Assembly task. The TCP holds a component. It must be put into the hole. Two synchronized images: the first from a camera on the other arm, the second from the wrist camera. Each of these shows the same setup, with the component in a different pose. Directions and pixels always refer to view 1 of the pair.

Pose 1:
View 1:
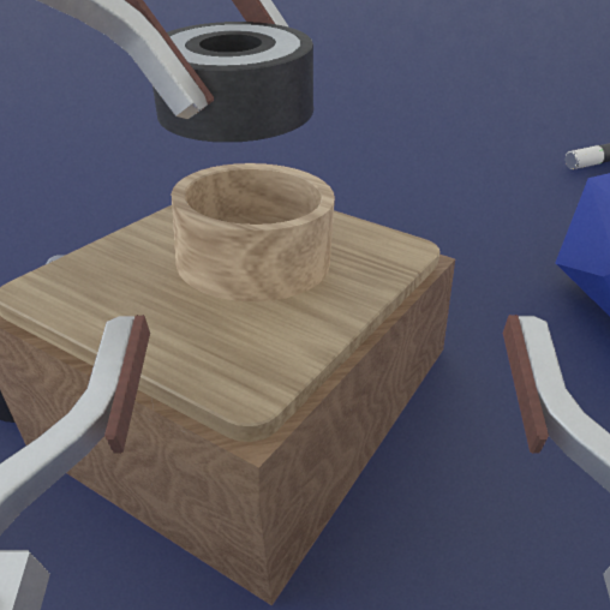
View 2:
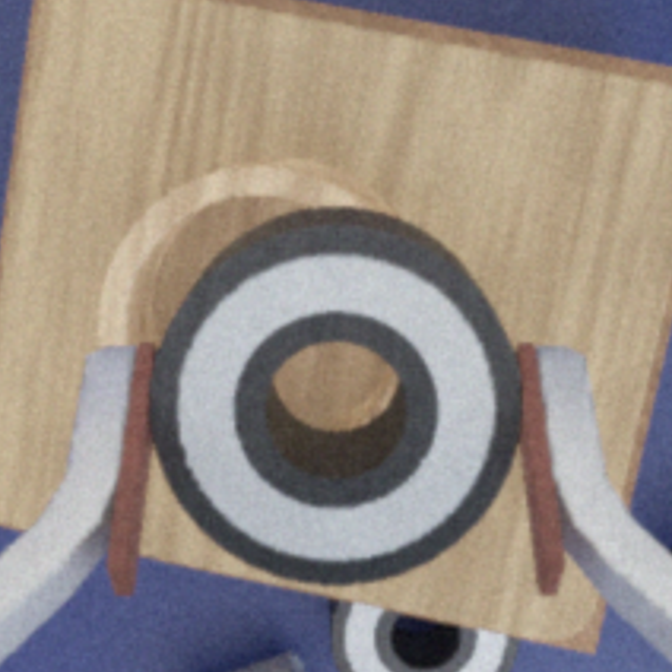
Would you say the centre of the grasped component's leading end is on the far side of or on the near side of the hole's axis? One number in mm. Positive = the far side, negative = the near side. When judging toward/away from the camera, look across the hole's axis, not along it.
-13.6
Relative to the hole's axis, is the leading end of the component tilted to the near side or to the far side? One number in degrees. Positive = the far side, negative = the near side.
4
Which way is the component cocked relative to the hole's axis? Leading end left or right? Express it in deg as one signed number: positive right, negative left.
4
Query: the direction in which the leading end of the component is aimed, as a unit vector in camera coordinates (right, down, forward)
[0.00, 0.82, 0.58]

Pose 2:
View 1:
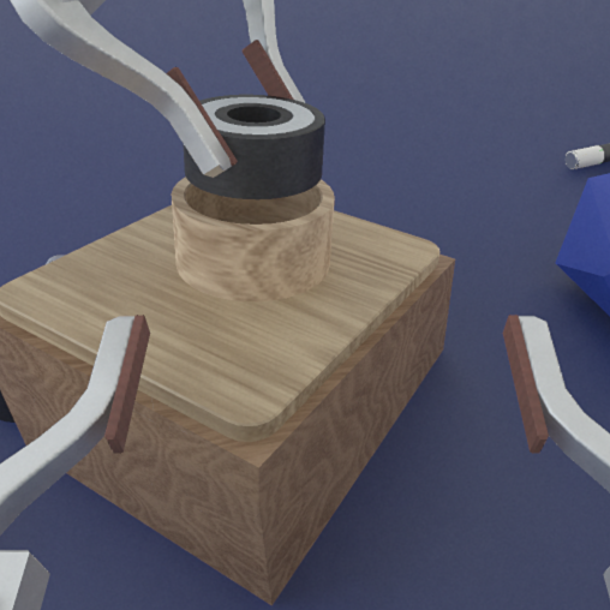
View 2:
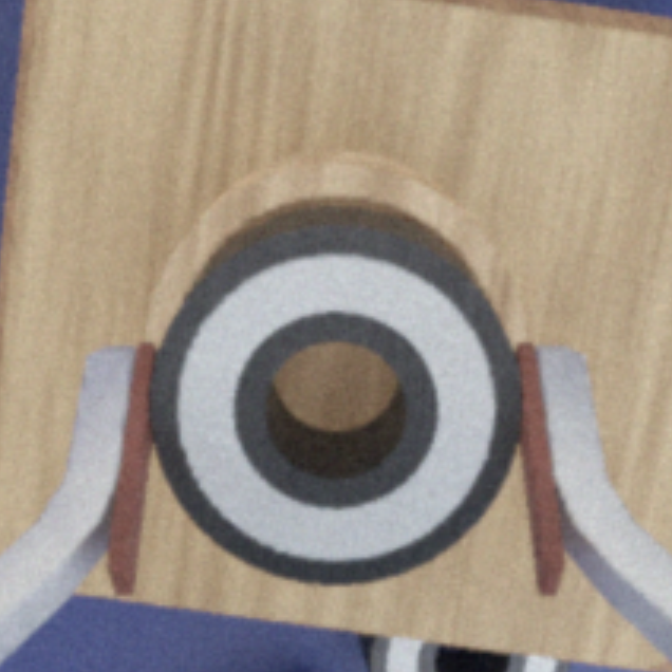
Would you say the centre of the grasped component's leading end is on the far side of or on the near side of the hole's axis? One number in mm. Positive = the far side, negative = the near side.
0.0
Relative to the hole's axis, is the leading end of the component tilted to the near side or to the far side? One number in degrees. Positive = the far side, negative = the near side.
0
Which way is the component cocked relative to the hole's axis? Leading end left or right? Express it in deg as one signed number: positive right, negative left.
0
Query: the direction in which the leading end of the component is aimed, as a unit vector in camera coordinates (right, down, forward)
[-0.06, 0.86, 0.51]

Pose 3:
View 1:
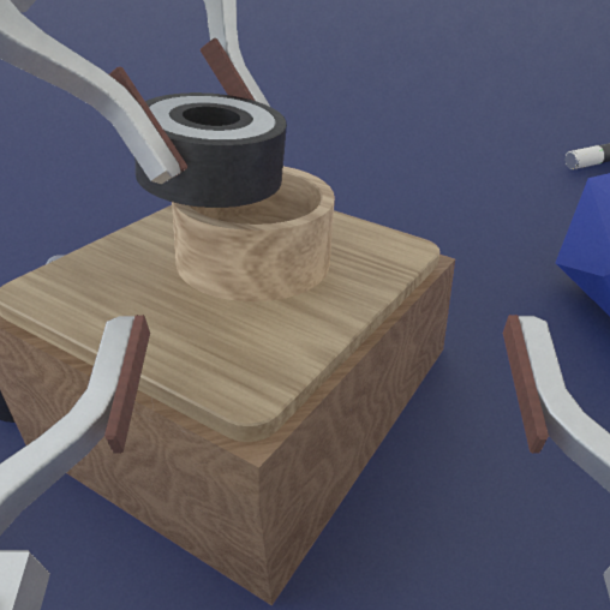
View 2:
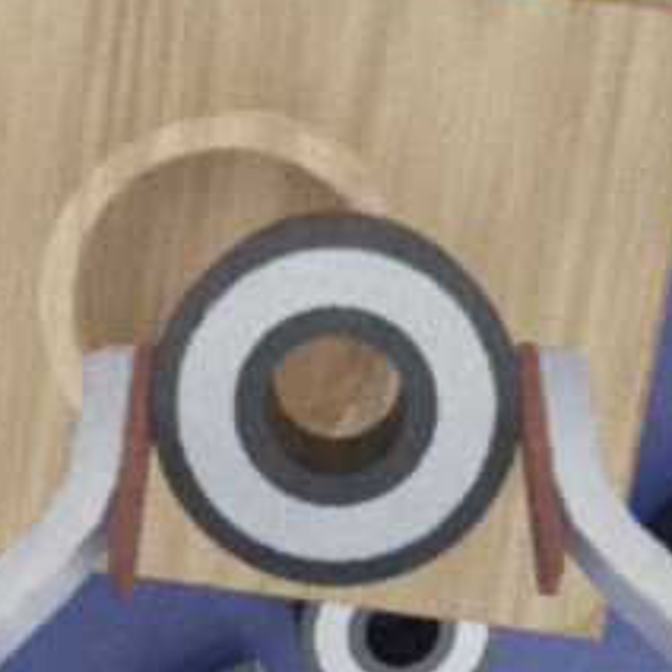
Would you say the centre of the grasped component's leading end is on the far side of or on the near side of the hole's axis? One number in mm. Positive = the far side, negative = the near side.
-8.7
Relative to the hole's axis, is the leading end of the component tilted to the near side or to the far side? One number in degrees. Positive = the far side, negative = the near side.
1
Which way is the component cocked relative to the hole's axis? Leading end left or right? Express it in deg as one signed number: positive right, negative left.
-3
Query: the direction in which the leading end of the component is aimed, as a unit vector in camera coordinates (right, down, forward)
[-0.12, 0.85, 0.52]

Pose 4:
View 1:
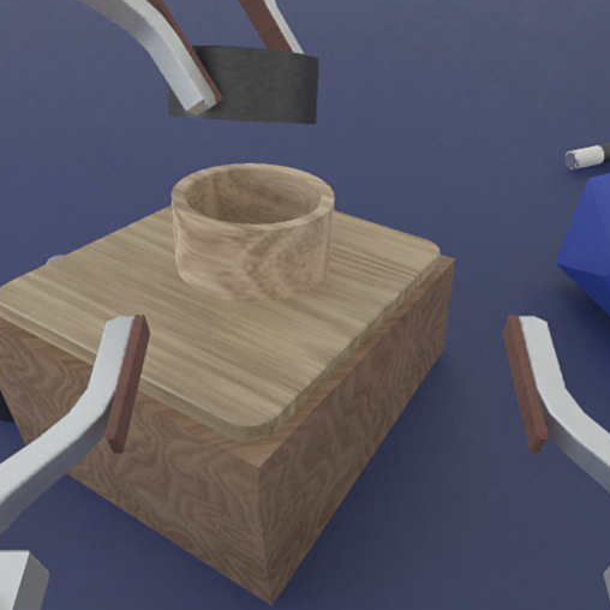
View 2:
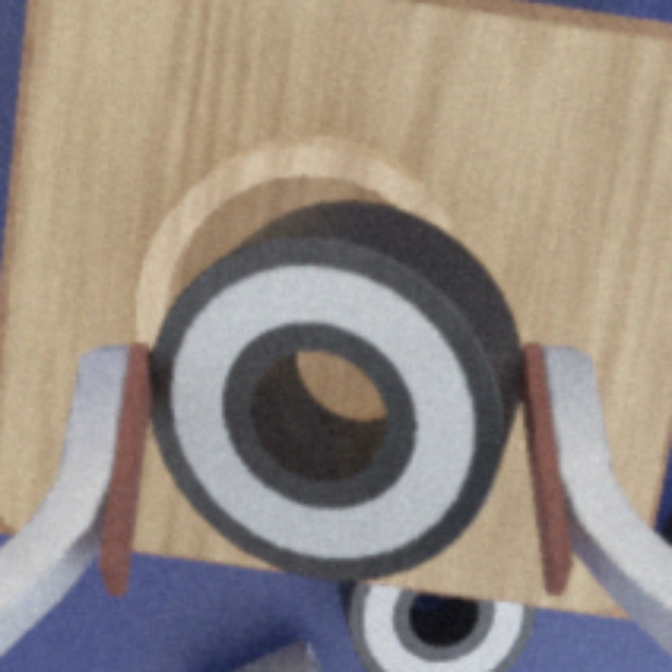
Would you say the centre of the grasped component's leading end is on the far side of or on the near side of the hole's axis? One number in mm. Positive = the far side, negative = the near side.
-6.0
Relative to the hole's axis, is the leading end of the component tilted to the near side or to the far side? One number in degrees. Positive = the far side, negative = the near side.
-17
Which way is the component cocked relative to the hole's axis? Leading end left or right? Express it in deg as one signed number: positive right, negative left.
-2
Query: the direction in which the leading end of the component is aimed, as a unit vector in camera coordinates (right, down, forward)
[-0.06, 0.97, 0.23]

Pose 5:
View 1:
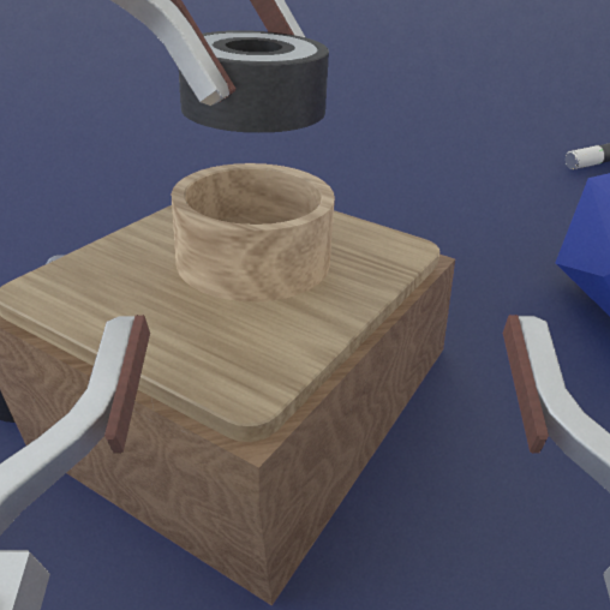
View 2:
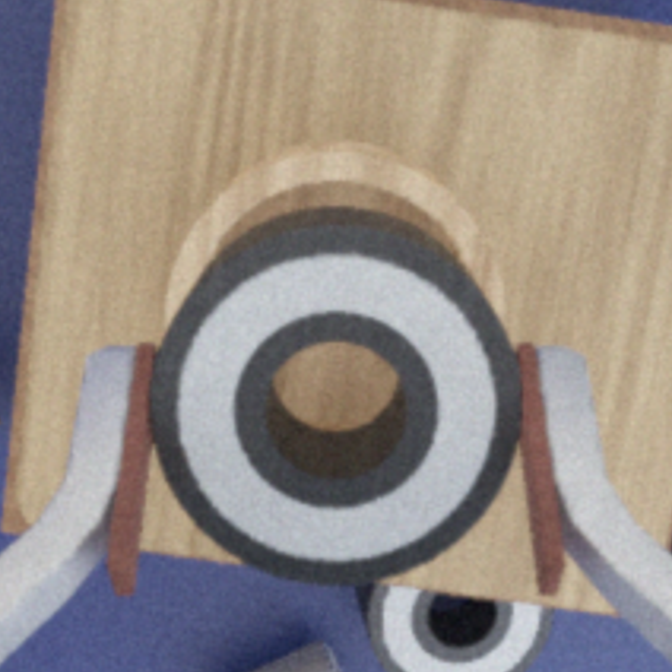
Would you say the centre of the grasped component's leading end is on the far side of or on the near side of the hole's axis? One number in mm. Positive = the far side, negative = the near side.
0.1
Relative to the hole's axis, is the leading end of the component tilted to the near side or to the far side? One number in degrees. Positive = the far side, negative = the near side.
0
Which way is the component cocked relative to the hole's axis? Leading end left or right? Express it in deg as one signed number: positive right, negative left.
0
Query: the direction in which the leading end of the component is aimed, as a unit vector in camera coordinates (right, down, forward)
[-0.06, 0.86, 0.51]

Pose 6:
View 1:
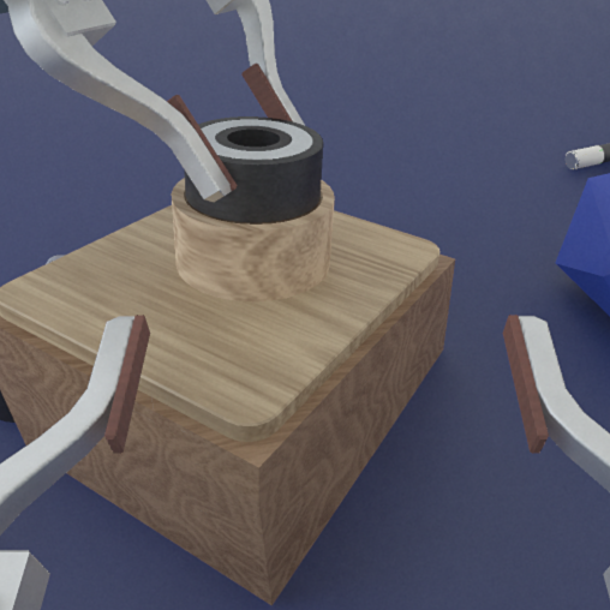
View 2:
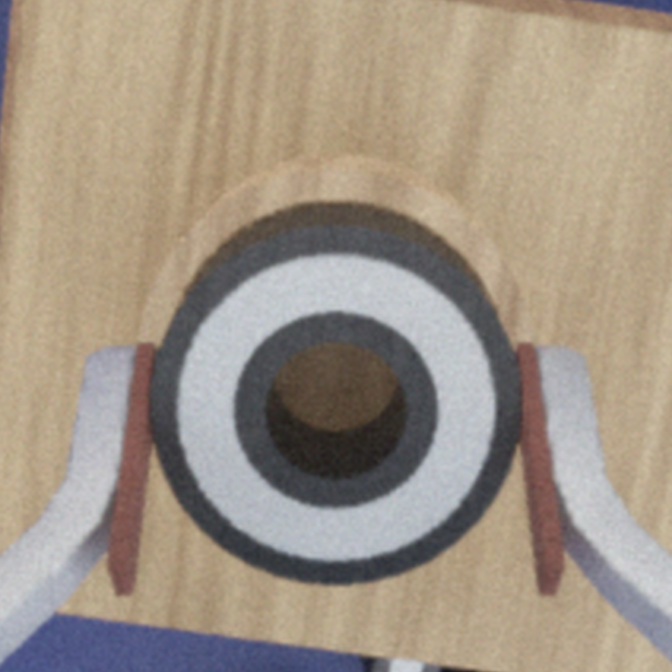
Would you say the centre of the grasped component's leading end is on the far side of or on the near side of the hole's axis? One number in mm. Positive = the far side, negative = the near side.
0.0
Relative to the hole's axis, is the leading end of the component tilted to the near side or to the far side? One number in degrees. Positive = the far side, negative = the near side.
0
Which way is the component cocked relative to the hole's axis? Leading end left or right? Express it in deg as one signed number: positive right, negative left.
0
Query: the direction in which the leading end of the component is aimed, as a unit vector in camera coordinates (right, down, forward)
[-0.06, 0.86, 0.51]
